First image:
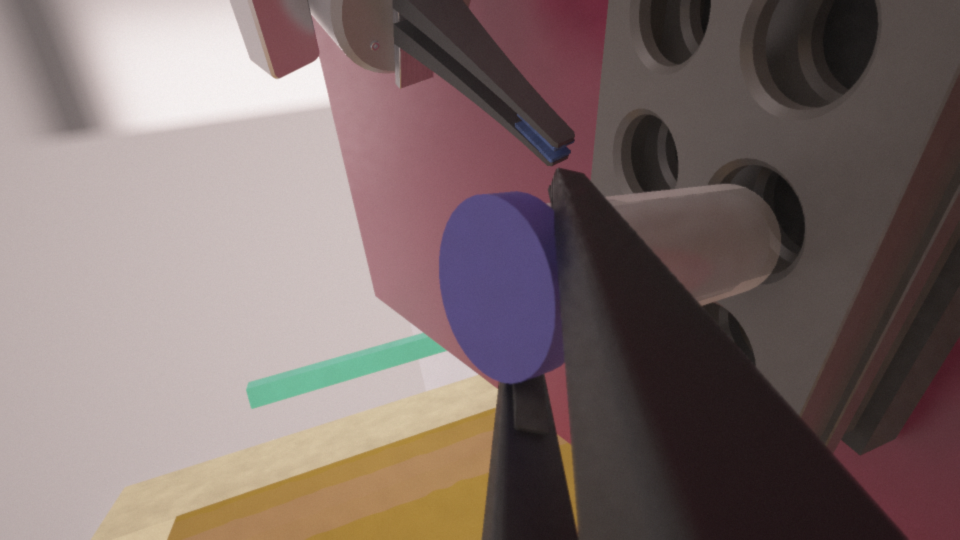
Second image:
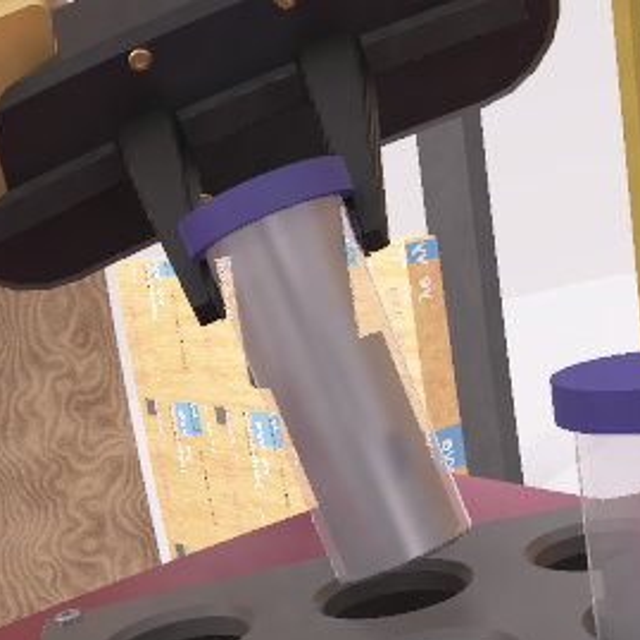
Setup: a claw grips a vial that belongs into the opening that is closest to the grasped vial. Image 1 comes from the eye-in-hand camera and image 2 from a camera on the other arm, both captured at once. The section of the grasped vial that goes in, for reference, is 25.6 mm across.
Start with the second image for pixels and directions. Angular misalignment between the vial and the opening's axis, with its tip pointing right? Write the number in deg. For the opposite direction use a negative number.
13
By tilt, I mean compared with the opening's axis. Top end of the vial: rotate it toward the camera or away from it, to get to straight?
Toward
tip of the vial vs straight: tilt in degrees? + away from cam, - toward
-11°
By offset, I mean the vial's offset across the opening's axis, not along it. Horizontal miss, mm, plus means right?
3.5 mm
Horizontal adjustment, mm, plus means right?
-3.5 mm
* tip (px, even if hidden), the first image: (726, 238)
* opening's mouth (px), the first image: (748, 222)
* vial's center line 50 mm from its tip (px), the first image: (573, 271)
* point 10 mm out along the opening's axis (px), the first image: (714, 231)
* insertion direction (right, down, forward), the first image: [0.92, -0.23, 0.30]
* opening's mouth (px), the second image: (392, 587)
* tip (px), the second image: (407, 557)
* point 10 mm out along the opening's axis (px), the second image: (383, 533)
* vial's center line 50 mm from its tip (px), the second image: (299, 293)
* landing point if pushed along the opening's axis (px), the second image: (411, 584)
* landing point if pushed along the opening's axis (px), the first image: (742, 234)
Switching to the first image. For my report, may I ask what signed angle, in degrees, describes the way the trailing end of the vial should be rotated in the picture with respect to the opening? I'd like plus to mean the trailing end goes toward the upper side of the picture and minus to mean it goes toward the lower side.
-2°
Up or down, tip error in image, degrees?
Down 2°
